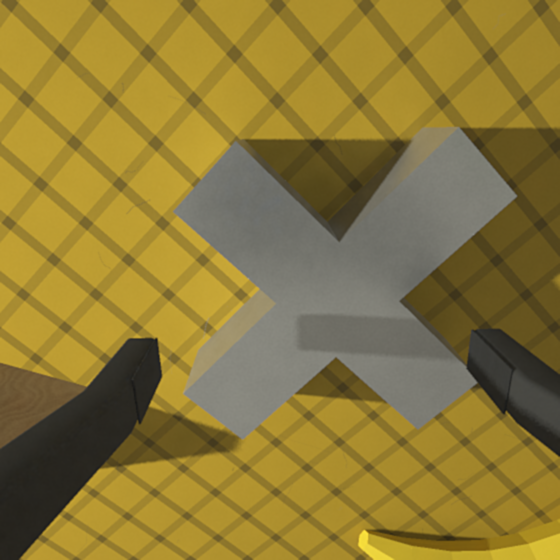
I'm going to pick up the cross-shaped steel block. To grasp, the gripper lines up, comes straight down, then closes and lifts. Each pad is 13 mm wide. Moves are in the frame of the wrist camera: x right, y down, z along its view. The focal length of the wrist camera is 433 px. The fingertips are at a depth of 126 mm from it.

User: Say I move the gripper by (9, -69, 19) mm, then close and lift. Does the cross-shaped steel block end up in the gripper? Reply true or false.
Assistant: false
